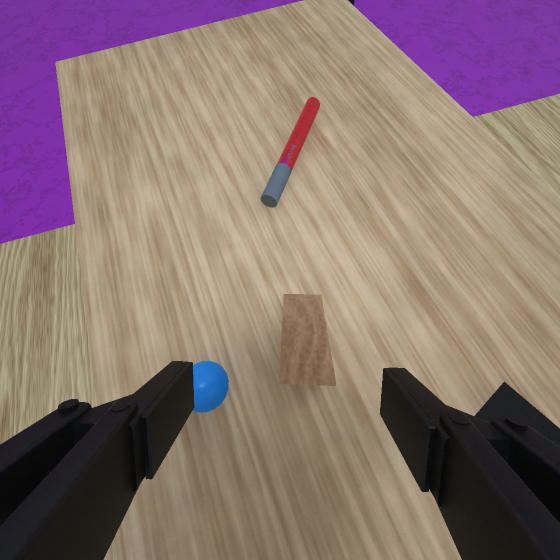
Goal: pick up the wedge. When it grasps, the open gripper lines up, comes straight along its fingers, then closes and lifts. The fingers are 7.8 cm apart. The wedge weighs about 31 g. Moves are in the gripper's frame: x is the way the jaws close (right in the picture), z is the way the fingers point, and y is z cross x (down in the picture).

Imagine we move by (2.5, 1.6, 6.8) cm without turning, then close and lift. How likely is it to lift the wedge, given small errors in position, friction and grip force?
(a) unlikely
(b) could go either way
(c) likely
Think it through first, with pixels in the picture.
Open fingertips: (266, 353) and (380, 356)
Their height above the table: 1.2 cm
Way in: clear.
The fingers overlap it by 4.1 cm from their tips.
Width at the pads: 2.9 cm
Once gripped, the pads press on it head-on.
Weight: about 31 g
Center of mass: (303, 347)
The pads can hold that.
Answer: c

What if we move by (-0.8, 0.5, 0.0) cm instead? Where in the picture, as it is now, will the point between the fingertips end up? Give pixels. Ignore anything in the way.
(266, 397)

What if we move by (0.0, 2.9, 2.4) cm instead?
(285, 412)

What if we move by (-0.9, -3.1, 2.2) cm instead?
(270, 302)

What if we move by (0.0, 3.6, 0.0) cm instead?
(284, 464)

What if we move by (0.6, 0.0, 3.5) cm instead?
(297, 352)

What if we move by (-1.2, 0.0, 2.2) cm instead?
(262, 362)

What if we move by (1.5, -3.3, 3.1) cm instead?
(317, 295)
